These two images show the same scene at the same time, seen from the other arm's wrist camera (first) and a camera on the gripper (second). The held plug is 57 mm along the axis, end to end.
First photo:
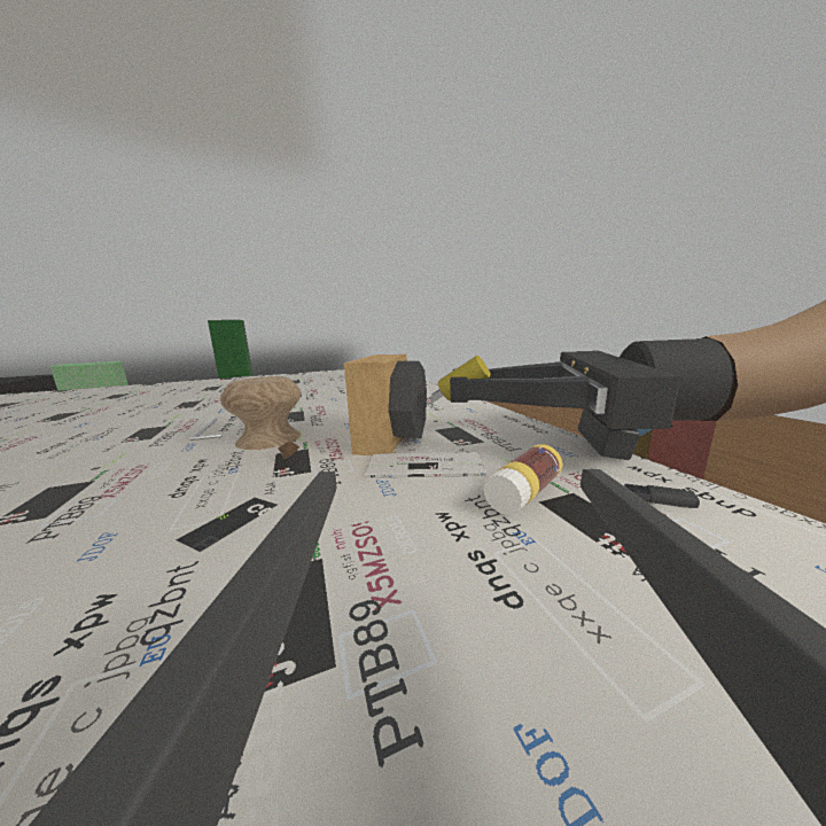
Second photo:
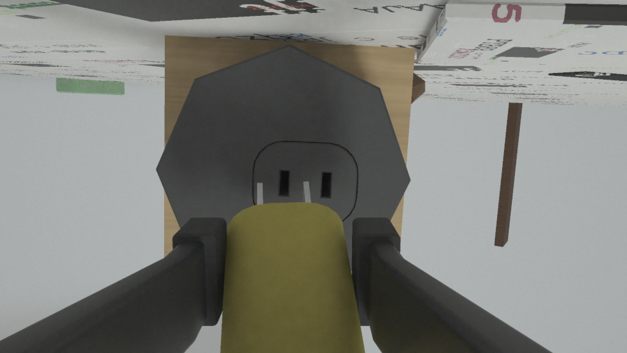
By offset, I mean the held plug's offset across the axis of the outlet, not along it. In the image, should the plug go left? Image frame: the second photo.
No
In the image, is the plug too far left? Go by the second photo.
Yes
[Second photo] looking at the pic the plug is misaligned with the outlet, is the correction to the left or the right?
to the right
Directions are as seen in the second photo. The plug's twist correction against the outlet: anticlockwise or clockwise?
The twist correction is clockwise.
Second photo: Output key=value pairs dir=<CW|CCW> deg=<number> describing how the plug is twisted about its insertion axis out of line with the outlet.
dir=CCW deg=3
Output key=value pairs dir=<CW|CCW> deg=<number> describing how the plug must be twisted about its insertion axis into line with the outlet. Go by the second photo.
dir=CW deg=3
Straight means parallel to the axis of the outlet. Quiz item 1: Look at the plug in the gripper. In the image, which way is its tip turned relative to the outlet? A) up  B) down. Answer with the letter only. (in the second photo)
A
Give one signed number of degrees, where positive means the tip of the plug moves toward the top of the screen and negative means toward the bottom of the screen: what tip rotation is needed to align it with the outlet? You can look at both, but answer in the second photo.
-34
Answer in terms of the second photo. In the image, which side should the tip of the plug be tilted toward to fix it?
Right
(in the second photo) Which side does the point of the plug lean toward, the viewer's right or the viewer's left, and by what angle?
The viewer's left, 4°
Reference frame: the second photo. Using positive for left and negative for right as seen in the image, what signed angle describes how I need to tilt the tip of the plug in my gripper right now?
-4°
